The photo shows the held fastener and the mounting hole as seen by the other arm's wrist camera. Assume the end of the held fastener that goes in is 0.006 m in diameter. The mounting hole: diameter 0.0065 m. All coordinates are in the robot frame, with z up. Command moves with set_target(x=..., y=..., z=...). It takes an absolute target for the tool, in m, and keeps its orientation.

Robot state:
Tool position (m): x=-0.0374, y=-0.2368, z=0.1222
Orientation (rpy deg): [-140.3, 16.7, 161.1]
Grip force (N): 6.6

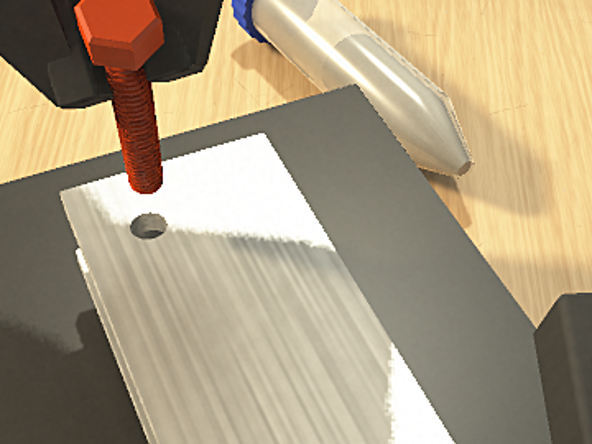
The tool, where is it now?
x=-0.0374, y=-0.2368, z=0.1222
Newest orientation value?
[-140.3, 16.7, 161.1]
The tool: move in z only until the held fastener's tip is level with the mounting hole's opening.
set_target(x=-0.0374, y=-0.2368, z=0.1115)
